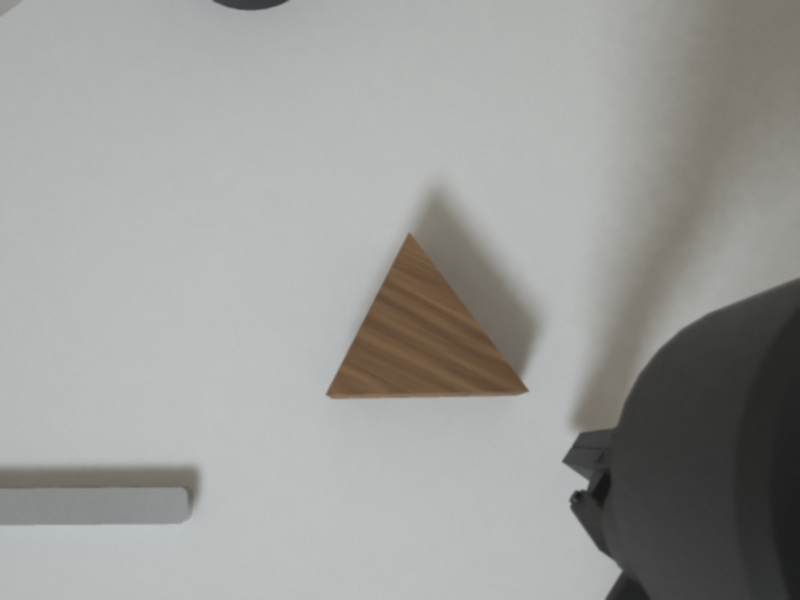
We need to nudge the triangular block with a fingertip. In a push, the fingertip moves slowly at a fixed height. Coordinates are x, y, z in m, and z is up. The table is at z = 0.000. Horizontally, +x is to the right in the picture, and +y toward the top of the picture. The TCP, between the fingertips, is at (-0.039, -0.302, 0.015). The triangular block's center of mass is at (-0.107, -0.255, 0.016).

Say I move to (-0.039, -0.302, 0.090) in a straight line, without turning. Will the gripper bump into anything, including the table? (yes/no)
no
